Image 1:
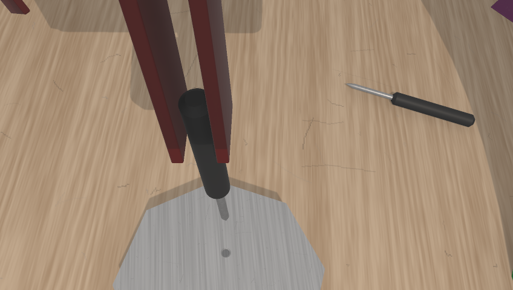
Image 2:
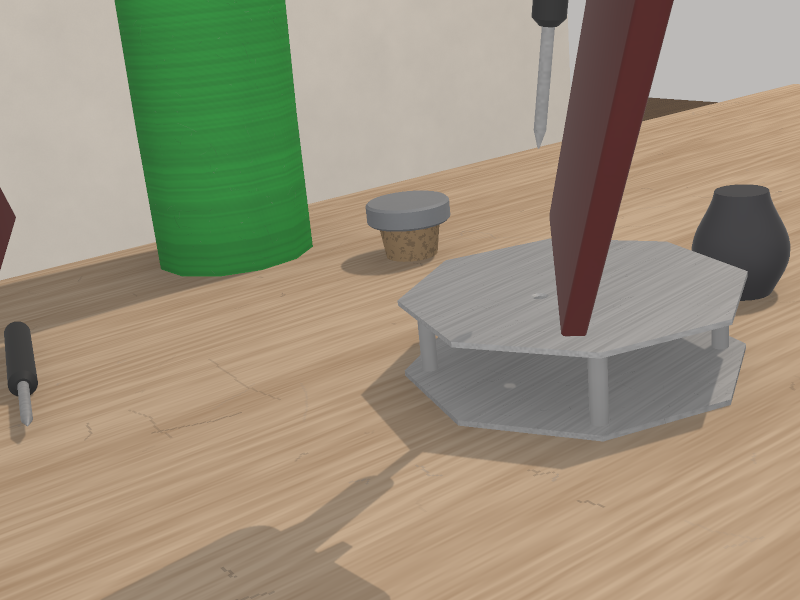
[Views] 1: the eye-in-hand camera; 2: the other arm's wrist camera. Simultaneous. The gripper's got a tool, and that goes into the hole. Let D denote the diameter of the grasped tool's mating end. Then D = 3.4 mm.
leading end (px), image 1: x=225, y=220
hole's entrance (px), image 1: x=225, y=252
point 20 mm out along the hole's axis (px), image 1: x=228, y=239
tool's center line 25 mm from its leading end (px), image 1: x=220, y=197
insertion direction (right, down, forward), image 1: [-0.14, 0.49, 0.86]
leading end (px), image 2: x=538, y=148
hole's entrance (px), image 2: x=539, y=296
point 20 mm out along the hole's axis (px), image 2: x=536, y=229
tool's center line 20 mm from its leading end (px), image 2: x=544, y=74
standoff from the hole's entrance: 43 mm
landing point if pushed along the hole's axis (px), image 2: x=545, y=298
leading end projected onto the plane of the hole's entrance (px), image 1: x=219, y=251
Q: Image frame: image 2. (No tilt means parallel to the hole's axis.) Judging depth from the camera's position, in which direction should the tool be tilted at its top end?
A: Away from the camera's position
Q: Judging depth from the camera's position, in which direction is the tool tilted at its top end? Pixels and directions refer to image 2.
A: Toward the camera's position
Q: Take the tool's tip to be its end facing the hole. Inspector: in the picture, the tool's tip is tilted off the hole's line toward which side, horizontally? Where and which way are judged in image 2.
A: Left
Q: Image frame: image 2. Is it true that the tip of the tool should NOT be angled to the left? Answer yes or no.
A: yes
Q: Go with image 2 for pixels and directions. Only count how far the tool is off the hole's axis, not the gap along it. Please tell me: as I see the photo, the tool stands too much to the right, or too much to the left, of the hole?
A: Too much to the right
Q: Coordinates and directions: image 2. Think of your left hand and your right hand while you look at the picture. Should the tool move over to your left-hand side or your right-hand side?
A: It should move over to the left-hand side.
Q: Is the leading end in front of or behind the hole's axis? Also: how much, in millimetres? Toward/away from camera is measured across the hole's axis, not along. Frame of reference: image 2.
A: 2 mm in front
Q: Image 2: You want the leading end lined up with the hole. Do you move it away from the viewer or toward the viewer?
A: away
